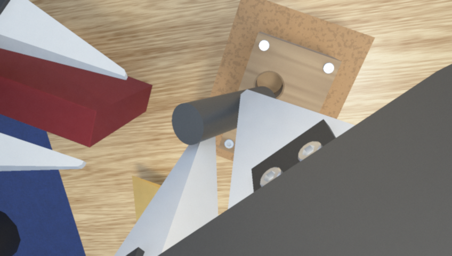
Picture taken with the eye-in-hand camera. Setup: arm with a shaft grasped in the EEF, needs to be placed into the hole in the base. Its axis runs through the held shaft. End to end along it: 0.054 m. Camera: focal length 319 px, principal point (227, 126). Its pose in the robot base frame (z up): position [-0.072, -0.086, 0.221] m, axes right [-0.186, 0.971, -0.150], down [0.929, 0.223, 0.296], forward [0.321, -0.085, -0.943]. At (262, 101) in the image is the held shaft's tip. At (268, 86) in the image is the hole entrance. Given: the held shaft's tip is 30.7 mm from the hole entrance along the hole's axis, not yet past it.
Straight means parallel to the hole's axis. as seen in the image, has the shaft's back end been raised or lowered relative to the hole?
it's been raised.
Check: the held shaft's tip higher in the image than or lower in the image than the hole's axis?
lower
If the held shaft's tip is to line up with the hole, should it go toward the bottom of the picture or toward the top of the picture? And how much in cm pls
up, 0.2 cm
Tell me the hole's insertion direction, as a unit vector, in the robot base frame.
[0.00, 0.00, -1.00]
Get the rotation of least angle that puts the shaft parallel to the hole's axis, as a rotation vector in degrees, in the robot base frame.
[-27, -3, 0]
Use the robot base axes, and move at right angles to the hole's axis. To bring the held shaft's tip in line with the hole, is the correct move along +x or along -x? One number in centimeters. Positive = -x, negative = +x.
0.3
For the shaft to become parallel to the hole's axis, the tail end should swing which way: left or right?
right
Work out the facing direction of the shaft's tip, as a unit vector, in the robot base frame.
[-0.05, 0.45, -0.89]
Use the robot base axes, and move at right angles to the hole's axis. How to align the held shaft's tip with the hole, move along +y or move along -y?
+y
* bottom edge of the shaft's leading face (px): (261, 116)
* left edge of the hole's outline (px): (254, 85)
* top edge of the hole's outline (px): (269, 72)
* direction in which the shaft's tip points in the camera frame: [0.58, -0.21, 0.78]
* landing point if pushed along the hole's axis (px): (264, 90)
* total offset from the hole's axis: 0.3 cm
